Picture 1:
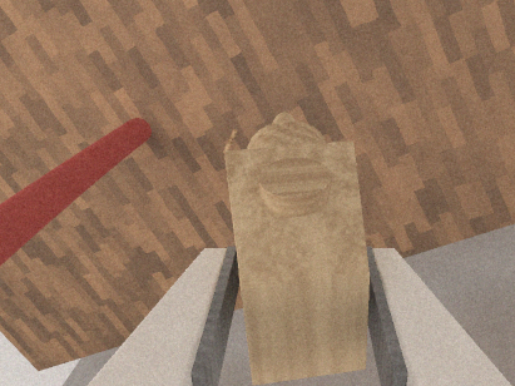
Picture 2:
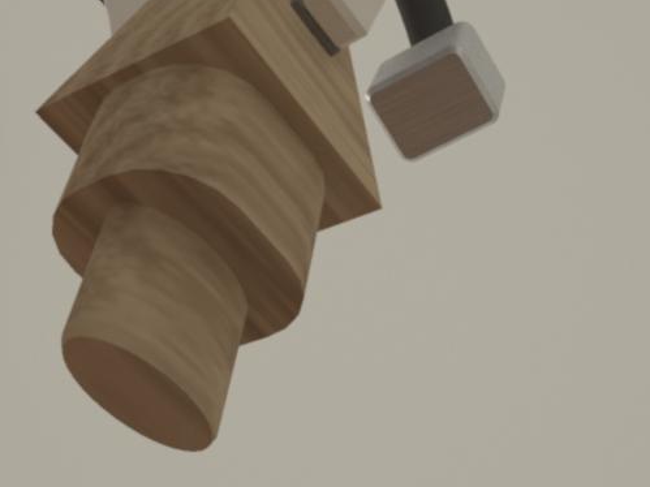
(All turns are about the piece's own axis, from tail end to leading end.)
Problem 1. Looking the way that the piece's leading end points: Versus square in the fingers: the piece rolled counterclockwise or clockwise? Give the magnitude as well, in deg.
counterclockwise, 2°

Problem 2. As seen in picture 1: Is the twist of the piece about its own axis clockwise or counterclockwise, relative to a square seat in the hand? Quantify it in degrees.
counterclockwise, 2°

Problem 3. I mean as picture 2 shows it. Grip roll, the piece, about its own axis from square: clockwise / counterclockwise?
clockwise
